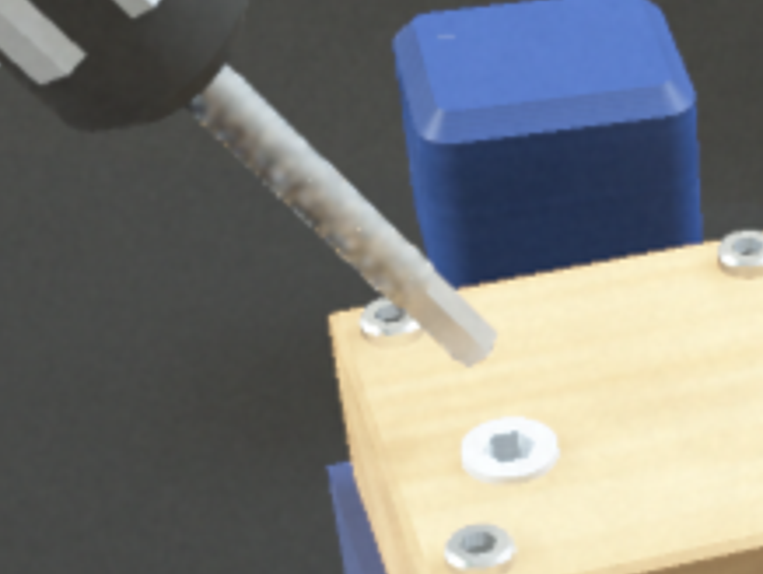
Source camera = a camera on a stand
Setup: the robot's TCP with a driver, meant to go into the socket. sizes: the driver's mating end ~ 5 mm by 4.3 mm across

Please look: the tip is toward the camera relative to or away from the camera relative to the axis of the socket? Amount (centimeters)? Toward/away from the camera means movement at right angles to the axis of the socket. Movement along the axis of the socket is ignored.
0.45 cm away
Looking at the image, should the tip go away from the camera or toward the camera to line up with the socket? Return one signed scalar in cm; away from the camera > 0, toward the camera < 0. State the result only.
-0.45
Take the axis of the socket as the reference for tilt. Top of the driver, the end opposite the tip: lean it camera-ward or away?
Away
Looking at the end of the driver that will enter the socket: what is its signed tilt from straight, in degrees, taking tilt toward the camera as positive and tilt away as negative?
-9°
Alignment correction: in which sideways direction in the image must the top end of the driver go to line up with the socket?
Right
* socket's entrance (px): (509, 446)
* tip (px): (478, 348)
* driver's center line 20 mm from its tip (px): (342, 217)
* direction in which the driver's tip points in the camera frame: [0.47, 0.49, 0.74]
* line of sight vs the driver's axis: 54°
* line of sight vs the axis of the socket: 53°
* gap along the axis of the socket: 0.83 cm
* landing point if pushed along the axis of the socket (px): (486, 420)
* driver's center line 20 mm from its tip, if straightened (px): (456, 161)
